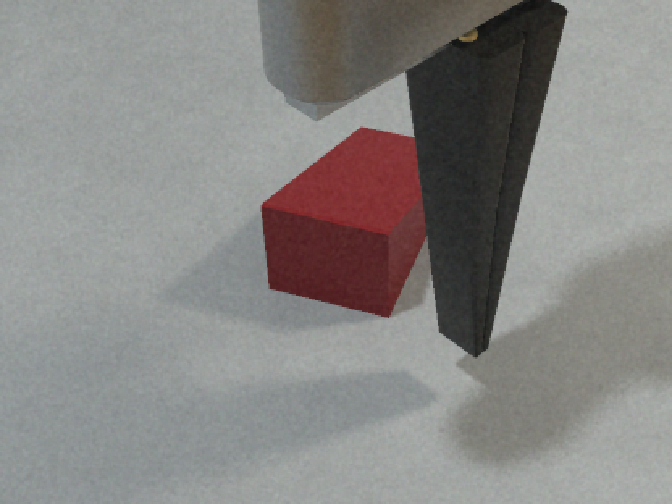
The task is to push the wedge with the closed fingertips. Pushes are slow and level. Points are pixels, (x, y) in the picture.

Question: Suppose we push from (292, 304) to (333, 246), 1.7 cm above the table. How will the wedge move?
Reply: It slides along with almost no turn.
